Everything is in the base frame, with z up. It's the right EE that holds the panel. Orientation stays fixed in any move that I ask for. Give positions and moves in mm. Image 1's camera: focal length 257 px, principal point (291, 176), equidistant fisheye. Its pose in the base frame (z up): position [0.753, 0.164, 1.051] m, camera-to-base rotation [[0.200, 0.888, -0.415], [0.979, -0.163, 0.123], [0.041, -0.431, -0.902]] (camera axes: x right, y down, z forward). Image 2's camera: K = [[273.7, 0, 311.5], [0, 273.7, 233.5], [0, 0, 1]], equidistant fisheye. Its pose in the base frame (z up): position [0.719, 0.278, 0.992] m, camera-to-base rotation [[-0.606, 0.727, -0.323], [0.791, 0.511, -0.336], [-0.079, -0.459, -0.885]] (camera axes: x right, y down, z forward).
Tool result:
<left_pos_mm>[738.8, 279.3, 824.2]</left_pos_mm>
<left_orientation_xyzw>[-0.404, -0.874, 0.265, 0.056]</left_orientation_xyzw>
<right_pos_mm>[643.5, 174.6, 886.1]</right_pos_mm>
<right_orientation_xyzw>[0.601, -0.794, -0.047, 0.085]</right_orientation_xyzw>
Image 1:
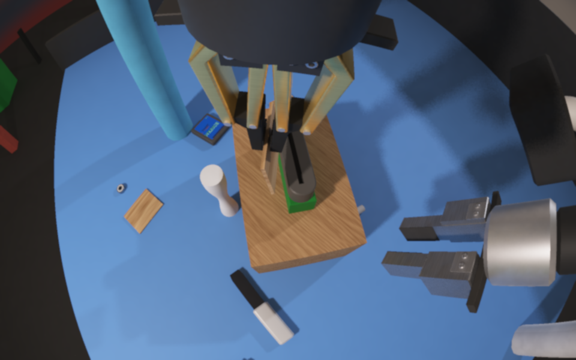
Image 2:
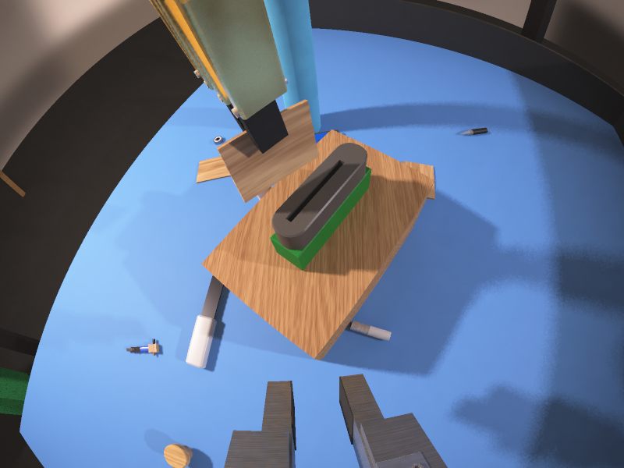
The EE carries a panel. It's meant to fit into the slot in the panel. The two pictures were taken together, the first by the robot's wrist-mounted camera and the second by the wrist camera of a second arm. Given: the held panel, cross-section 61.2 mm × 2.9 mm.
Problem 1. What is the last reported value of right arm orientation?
[0.601, -0.794, -0.047, 0.085]
